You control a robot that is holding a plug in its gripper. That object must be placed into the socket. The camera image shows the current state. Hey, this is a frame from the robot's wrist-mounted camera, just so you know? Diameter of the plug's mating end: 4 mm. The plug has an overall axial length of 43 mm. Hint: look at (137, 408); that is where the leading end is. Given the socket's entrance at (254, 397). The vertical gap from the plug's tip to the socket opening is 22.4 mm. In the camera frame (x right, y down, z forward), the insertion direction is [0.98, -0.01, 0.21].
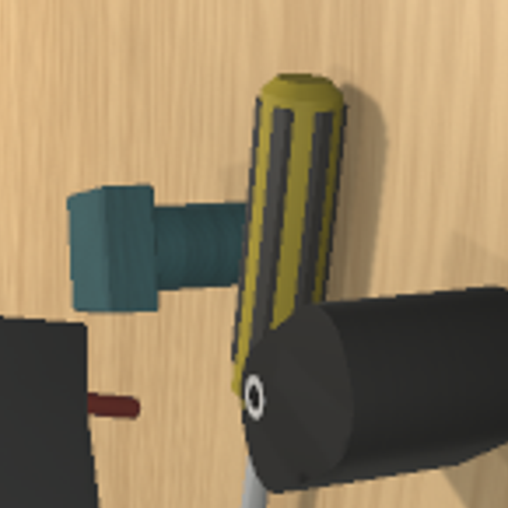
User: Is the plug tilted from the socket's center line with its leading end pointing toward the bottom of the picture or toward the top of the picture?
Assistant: Down

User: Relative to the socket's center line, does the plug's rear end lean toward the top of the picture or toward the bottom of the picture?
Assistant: Up

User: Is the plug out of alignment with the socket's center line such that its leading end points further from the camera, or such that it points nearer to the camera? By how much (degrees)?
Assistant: Unclear from this view: probably between 8 degrees nearer and 32 degrees further. I'd look again from closer, or from another side.

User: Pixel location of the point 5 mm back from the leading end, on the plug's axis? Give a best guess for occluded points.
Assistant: (111, 406)

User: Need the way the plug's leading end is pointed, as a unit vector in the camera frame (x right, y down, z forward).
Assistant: [0.95, 0.18, 0.26]

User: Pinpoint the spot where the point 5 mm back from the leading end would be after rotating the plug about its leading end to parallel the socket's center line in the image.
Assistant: (110, 411)

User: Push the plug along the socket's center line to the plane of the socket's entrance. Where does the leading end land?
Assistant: (254, 397)
